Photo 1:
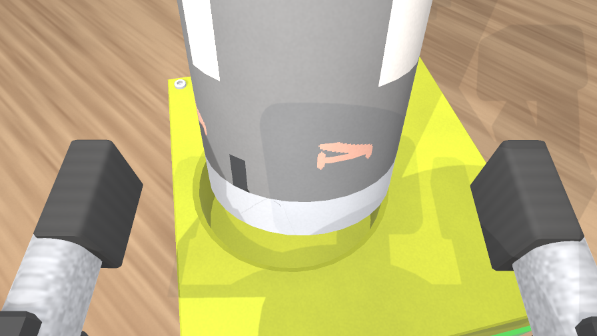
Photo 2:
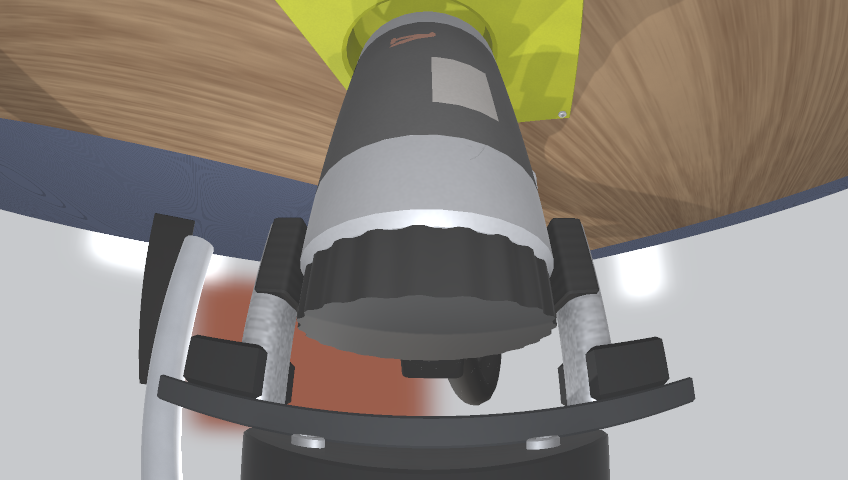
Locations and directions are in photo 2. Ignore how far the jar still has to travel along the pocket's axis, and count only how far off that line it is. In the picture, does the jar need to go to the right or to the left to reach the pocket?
It needs to go to the left.
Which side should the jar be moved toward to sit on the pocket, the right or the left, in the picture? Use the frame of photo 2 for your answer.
left
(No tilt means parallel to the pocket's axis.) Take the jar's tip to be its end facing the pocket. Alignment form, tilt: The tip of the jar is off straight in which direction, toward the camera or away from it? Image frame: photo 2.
The tip is off straight by 15° away from the camera.
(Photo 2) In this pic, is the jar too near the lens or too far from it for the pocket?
Too far
